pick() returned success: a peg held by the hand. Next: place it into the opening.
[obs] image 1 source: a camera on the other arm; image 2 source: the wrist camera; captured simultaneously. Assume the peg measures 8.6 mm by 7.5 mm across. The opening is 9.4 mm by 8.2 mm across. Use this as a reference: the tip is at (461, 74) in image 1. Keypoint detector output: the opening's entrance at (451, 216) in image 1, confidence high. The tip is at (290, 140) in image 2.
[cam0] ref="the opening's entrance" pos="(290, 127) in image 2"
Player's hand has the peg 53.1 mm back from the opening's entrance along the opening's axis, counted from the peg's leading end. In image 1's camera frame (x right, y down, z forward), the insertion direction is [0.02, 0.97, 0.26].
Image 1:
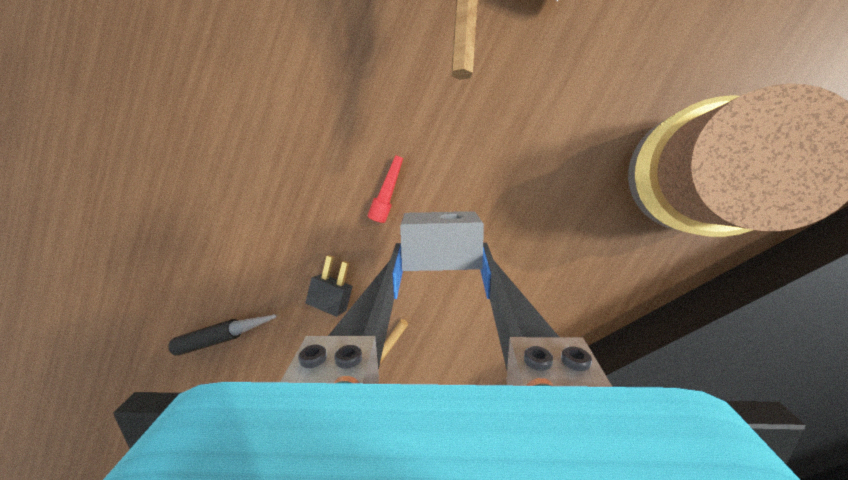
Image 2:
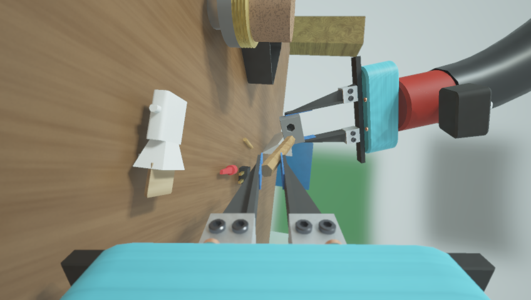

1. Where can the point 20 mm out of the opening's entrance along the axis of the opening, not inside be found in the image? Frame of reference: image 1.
(451, 165)

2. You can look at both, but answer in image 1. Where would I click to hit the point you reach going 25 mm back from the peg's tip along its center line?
(466, 8)

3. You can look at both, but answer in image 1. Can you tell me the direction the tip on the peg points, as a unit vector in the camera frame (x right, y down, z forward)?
[-0.07, 1.00, -0.03]

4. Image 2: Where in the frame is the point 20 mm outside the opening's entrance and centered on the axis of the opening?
(292, 132)

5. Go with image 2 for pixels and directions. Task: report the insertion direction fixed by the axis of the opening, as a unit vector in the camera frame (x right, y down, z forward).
[0.03, -0.35, 0.94]

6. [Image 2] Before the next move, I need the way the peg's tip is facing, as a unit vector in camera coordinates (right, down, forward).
[0.33, -0.31, 0.89]

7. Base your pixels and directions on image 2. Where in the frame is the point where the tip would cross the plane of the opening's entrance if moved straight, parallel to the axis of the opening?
(286, 124)

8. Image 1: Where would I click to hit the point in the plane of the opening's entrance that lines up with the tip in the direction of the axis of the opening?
(461, 214)

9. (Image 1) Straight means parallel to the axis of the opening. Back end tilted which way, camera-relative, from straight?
Away from the camera.

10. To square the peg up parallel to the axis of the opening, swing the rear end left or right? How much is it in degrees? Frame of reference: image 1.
Left, 4°

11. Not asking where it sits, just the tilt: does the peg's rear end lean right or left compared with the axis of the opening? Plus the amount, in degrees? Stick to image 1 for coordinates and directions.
Right, 4°

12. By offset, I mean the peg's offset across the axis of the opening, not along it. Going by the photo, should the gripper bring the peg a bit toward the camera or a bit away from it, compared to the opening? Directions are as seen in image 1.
A bit toward the camera, 3.9 mm.

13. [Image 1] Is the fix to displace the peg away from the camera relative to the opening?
No

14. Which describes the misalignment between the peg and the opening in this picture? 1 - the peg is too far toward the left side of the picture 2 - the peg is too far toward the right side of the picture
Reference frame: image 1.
2

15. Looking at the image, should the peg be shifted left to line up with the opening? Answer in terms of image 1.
Yes

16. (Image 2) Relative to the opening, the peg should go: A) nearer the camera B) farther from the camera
B
